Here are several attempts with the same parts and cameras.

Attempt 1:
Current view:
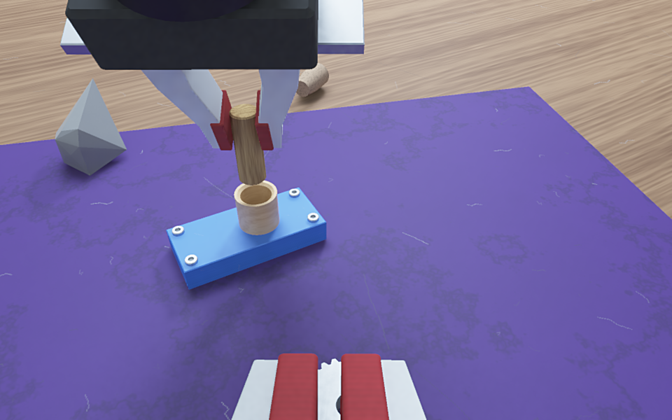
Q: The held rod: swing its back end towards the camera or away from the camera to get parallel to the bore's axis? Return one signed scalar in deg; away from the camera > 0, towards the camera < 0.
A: 0
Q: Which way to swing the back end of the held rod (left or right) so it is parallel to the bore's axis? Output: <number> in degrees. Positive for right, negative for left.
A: 0
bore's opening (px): x=255, y=192
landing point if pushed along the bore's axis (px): x=254, y=192
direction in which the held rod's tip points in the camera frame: [0.00, 0.76, 0.65]
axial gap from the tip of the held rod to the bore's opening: 9.8 mm

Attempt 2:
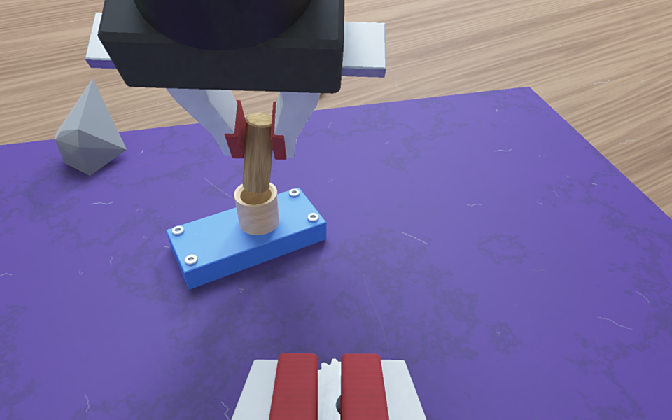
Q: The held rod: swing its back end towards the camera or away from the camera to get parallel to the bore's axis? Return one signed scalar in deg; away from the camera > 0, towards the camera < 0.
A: -1
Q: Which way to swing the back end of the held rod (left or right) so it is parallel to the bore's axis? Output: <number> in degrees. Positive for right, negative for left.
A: -9
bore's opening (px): x=255, y=192
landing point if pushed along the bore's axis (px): x=257, y=193
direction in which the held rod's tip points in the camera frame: [-0.15, 0.78, 0.61]
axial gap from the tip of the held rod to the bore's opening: 5.2 mm

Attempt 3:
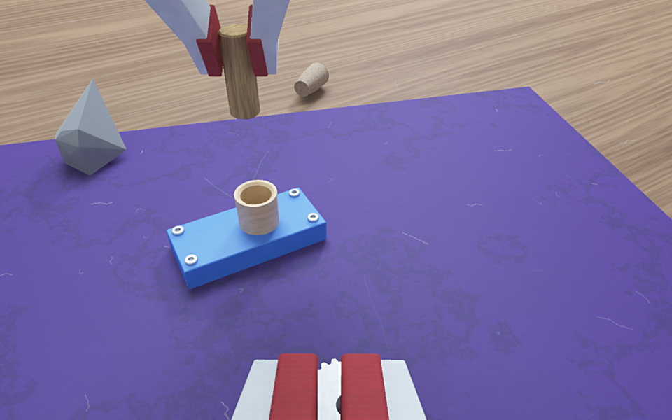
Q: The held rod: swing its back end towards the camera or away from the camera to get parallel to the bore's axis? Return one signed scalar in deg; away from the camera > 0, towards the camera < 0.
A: 0
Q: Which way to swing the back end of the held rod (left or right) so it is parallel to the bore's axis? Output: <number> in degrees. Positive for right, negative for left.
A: 0
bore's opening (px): x=255, y=192
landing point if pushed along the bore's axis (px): x=255, y=192
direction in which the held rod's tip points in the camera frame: [0.00, 0.76, 0.65]
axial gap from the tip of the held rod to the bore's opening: 48.6 mm

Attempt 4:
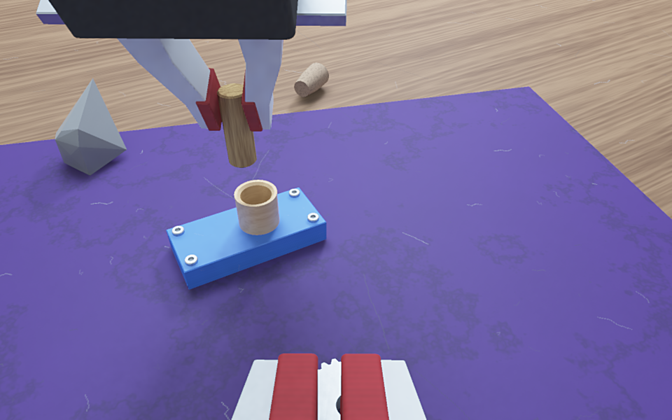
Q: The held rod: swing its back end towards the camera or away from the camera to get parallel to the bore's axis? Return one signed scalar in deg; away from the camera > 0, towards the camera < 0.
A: 0
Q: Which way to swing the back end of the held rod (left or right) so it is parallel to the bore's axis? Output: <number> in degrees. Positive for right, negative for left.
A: 0
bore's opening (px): x=255, y=192
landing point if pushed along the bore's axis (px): x=247, y=190
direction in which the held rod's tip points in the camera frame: [0.01, 0.76, 0.65]
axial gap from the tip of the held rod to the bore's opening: 19.8 mm
